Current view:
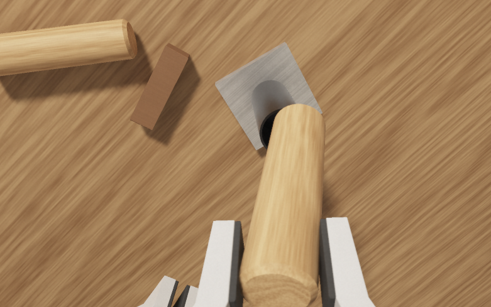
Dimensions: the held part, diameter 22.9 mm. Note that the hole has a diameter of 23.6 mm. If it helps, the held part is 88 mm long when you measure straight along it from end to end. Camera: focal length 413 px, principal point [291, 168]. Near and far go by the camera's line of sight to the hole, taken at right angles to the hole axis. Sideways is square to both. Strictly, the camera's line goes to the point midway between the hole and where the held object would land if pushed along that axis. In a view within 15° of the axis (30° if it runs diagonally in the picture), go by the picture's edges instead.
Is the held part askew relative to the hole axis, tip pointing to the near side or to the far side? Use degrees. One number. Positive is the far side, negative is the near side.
-8.2
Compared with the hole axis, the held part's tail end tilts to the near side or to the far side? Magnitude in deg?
8.2° to the far side
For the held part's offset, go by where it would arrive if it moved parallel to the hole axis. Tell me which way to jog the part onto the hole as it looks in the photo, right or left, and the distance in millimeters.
Left, 8.2 millimeters
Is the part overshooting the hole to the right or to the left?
right
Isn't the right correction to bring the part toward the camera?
No
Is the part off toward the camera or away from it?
toward
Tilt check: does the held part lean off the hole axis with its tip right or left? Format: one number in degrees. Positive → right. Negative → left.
18.4
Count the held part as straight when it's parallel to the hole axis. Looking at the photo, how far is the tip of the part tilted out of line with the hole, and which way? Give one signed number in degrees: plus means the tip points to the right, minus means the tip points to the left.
18.4°
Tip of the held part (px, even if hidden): [299, 124]
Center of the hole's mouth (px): [284, 132]
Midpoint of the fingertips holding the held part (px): [281, 237]
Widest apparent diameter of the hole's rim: 46 px
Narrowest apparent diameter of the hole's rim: 43 px
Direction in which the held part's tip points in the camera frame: [0.09, -0.62, 0.78]
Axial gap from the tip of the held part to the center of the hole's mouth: 28.3 mm
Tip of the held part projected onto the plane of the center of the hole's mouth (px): [290, 107]
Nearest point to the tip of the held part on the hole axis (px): [293, 152]
